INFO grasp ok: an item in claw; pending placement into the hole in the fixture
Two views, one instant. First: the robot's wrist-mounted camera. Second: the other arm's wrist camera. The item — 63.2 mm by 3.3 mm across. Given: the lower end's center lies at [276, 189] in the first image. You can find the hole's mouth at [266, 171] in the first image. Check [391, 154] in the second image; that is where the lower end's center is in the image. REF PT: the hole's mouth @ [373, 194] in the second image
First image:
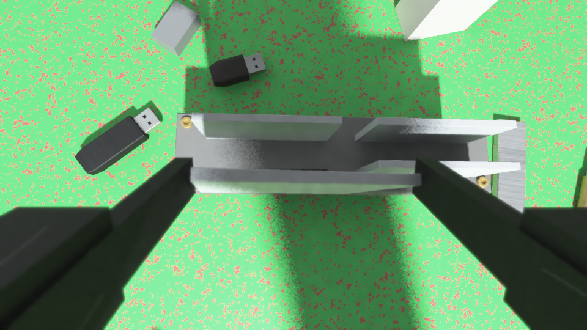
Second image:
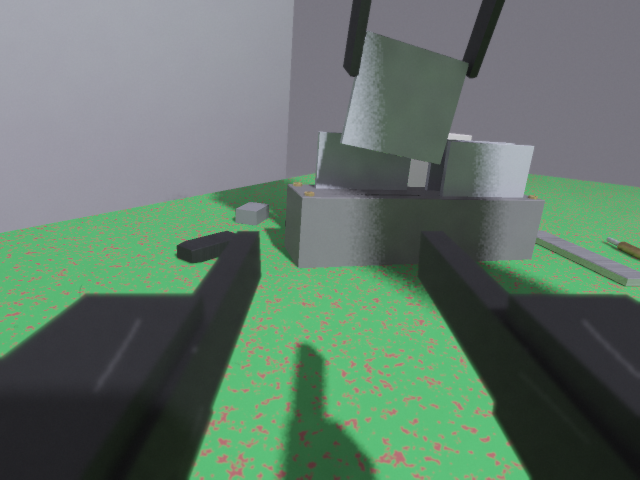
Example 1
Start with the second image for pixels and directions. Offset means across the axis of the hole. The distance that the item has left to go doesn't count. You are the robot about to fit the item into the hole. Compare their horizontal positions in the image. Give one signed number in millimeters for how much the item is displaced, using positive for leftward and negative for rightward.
-8 mm

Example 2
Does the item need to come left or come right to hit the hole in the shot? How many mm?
Left, 8 mm

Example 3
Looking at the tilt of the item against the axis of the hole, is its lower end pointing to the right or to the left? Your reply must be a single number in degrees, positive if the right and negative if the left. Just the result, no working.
-8

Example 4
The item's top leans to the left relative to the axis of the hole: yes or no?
No

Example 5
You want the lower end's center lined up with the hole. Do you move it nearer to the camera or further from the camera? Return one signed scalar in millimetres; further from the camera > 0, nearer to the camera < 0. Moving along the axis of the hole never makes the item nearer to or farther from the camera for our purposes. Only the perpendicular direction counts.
+8

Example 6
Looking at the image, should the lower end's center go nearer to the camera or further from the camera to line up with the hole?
Further

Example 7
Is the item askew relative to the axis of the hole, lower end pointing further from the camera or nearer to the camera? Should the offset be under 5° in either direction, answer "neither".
neither

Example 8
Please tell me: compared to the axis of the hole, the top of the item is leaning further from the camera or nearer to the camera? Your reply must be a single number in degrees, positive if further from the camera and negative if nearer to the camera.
+3
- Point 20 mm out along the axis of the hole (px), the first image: [267, 166]
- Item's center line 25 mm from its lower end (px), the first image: [288, 185]
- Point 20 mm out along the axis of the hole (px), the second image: [377, 161]
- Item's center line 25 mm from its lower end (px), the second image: [403, 109]
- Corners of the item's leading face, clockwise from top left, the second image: [339, 143], [436, 164], [440, 164], [341, 143]
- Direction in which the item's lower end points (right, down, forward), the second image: [-0.21, 0.94, 0.26]
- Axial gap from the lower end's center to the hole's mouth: 26 mm
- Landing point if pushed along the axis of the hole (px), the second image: [386, 198]
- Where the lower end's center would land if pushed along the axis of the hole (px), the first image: [274, 192]
